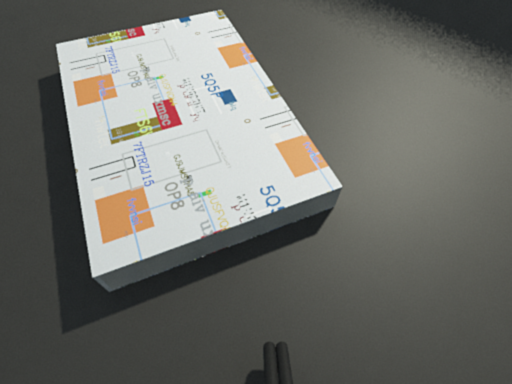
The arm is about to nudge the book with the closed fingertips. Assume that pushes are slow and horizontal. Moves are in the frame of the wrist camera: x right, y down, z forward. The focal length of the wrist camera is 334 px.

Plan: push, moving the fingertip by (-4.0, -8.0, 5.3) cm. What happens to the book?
It slides along with almost no turn.

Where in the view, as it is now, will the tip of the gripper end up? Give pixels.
(202, 172)

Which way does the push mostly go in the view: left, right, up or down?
up

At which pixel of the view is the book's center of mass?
(179, 116)

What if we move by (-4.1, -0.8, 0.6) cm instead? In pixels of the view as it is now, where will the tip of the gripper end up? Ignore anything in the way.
(183, 324)
